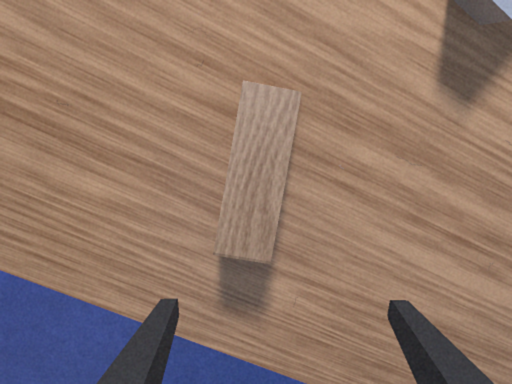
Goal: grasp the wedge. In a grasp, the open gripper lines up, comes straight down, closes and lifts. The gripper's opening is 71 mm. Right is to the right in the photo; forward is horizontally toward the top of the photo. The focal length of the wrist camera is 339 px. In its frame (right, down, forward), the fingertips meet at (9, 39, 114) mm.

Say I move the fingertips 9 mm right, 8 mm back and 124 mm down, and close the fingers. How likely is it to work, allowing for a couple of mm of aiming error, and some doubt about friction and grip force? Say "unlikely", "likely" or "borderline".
unlikely

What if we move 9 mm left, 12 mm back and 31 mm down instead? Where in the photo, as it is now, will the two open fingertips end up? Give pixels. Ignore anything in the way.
(174, 280) and (337, 281)

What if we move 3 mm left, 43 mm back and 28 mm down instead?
(193, 341) and (347, 342)

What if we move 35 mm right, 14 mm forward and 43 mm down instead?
(275, 215) and (435, 216)
